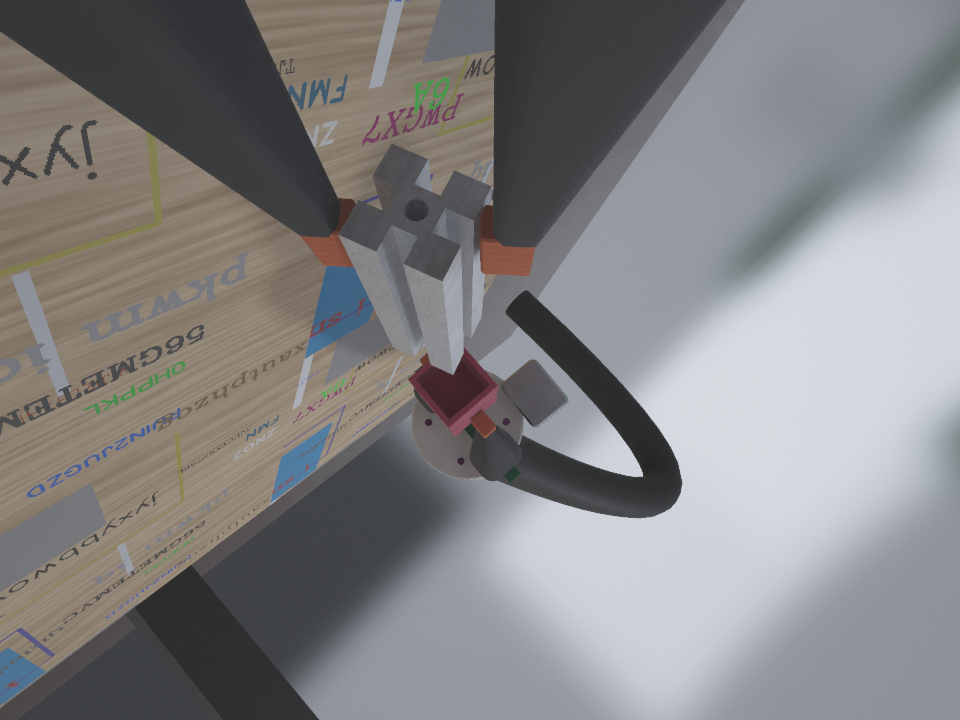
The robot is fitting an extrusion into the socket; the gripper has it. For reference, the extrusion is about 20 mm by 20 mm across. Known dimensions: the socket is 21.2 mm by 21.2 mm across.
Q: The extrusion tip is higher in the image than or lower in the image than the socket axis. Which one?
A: higher
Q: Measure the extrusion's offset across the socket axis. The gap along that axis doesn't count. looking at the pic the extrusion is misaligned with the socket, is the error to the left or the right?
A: to the left
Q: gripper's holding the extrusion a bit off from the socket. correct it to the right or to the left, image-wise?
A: to the right
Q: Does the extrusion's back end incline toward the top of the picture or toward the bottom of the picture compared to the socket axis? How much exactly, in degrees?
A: 1.9 deg up
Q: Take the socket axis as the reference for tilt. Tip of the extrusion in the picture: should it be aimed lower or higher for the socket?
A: higher
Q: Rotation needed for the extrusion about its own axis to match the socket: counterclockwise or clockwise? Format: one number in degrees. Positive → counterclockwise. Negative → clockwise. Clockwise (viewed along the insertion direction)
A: -24.2
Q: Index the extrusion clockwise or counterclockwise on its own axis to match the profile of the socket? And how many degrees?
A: 24.2 deg clockwise
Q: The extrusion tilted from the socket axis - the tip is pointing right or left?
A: left
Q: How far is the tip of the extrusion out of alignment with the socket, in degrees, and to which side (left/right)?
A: 1.9 degrees, left
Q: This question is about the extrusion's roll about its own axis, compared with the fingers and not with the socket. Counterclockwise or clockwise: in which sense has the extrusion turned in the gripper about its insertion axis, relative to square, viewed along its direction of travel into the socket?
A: Clockwise
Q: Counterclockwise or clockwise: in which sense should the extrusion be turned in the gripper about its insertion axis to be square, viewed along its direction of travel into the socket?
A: Counterclockwise
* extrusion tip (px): (437, 331)
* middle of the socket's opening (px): (452, 382)
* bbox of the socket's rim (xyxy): [415, 346, 489, 419]
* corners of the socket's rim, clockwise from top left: (415, 379), (455, 346), (489, 385), (449, 419)
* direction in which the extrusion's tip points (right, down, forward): [-0.02, 0.25, 0.97]
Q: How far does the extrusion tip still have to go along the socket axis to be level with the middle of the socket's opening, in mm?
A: Hard to tell from nearly end-on: roughly 40 to 64 mm. A side view would settle it.
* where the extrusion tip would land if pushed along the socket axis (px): (449, 369)
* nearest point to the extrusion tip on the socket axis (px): (441, 349)
